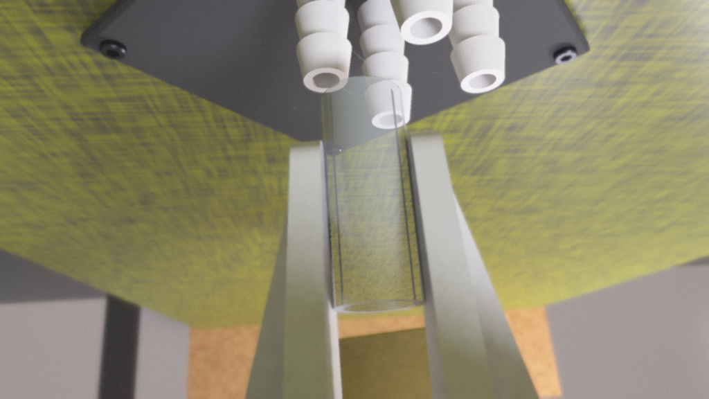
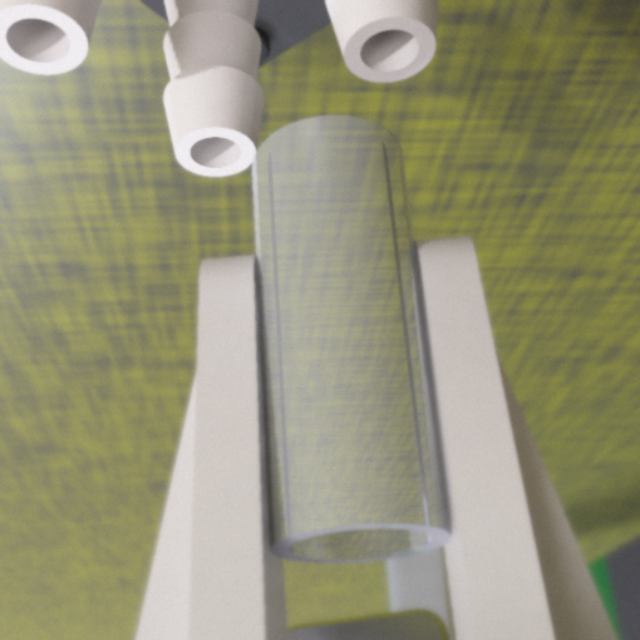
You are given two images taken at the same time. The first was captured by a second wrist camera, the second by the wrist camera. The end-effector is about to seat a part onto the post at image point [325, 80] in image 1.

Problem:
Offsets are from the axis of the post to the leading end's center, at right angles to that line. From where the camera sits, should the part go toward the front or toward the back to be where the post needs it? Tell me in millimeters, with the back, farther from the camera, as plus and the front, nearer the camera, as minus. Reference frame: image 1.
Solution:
+5 mm

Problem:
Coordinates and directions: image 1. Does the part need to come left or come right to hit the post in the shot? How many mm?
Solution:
Left, 6 mm
